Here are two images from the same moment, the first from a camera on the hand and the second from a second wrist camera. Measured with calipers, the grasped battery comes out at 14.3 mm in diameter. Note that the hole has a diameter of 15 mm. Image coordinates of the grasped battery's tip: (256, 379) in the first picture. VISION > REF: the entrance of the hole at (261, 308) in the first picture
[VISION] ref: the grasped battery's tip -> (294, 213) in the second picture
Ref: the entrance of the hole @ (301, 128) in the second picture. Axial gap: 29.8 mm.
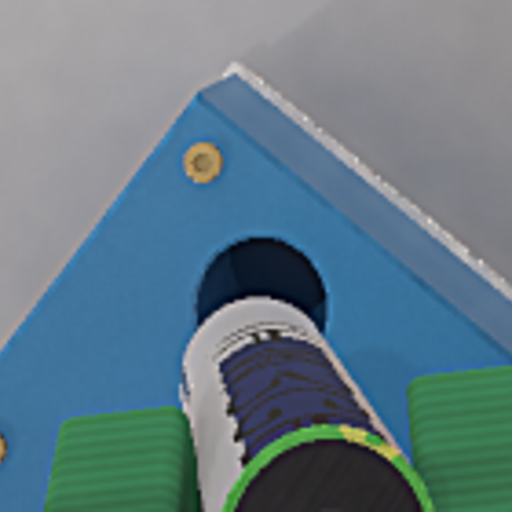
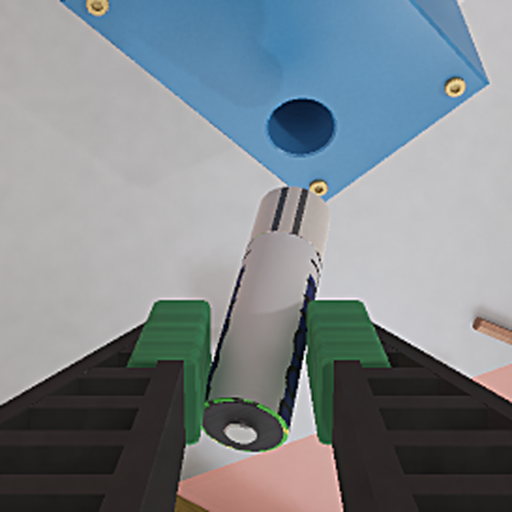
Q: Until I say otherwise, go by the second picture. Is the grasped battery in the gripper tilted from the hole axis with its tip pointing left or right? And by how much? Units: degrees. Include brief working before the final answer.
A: Tip at (294, 213)
50 mm back along its center line: (241, 427)
If it were straight, that would be at (305, 431)
The difference has a component of 63.8 px left
At about 6.61 px/mm, that's 63.8 / 6.61 = 9.7 mm
Its rear end leans asin(9.7 / 50) = 11° that way, so its tip points right
Answer: right, 11°
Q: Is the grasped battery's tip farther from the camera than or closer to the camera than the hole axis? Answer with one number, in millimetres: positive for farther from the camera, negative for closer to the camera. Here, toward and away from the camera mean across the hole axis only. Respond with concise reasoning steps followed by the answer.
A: The second picture: tip at (294, 213), hole at (301, 128)
The first picture: tip at (256, 379), hole at (261, 308)
Let g be the gap along the axis, d the offset away from the second picture's camera, and s the offset to the right in the second picture
s ≈ -2.3 mm
In the second picture it looks 16.3 mm out along the axis: 0.57 g + 0.82 d + 0.01 s = 16.3
In the first picture it looks 5.6 mm out along the axis: 0.21 g - 0.77 d + 0.6 s = 5.6
Solving: g = 29.9 mm, d = -0.9 mm
Answer: -0.9
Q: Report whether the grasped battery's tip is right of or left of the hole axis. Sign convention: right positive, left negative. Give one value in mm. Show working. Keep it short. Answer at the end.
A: Tip at (294, 213), hole at (301, 128)
Gap along the axis ≈ 29.8 mm
Pushed straight in, it lands at (290, 126)
Its miss has a component of 10.5 px left
Scale that way ≈ 4.48 px/mm
Offset = 10.5 / 4.48 = 2.3 mm
Answer: -2.3
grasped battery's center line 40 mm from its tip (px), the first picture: (308, 505)
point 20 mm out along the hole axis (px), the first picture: (241, 350)
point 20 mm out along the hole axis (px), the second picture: (304, 184)
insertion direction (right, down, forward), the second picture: [0.00, -0.70, 0.71]
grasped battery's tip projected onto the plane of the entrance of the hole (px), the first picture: (283, 311)
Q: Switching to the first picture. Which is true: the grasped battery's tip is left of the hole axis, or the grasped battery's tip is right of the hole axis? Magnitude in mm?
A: right, 2.5 mm
